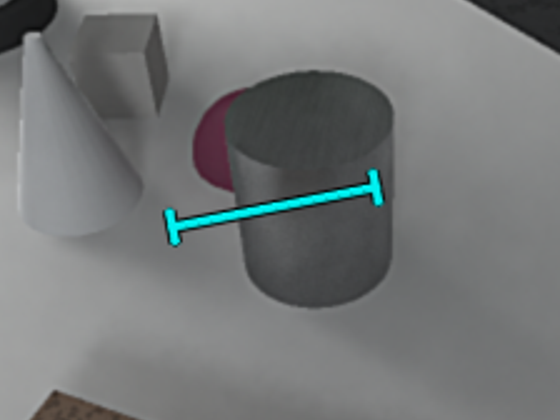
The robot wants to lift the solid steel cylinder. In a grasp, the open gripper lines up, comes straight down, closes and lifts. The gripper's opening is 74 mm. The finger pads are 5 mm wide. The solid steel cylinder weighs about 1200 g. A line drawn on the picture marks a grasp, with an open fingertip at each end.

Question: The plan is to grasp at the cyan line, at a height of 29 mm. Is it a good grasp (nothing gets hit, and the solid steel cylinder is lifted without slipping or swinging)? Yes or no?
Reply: No
